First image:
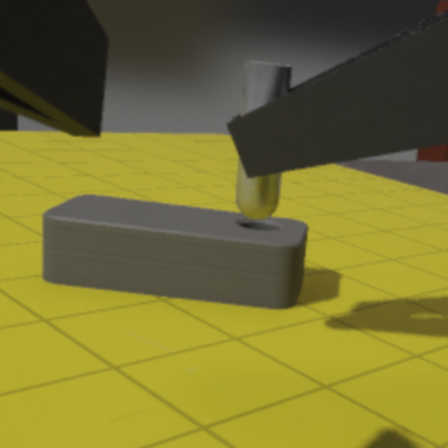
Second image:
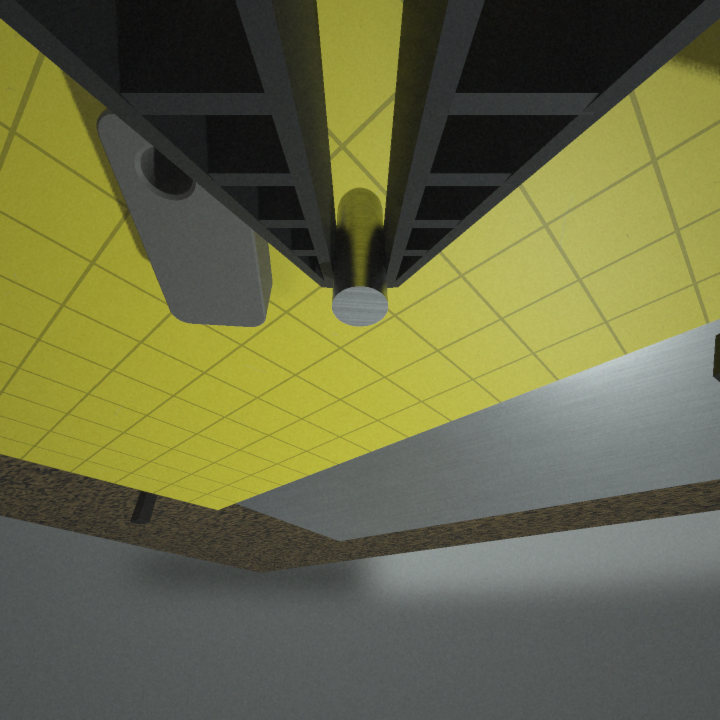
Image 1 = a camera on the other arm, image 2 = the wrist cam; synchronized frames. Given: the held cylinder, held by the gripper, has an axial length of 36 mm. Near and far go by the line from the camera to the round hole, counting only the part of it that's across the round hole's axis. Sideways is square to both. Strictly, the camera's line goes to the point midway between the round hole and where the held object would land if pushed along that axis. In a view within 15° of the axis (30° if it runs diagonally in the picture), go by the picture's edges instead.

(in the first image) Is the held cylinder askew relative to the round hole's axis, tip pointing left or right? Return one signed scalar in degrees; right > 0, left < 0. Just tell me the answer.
0.0
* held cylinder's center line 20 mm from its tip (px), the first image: (262, 135)

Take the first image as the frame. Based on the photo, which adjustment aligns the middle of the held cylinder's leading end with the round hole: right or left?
right
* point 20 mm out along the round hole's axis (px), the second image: (140, 218)

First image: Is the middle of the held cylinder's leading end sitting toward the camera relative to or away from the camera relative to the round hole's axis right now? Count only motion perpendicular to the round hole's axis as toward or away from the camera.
toward

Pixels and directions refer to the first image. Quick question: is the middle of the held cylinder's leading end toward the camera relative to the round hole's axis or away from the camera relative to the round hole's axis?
toward
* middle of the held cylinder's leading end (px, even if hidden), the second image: (359, 199)
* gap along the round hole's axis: 14 mm
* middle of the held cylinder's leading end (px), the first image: (255, 218)
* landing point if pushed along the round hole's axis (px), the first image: (251, 272)
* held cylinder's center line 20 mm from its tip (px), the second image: (359, 252)
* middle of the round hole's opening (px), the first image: (260, 224)
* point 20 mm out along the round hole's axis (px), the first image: (265, 160)
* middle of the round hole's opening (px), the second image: (165, 173)
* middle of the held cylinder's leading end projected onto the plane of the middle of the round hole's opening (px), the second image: (359, 171)
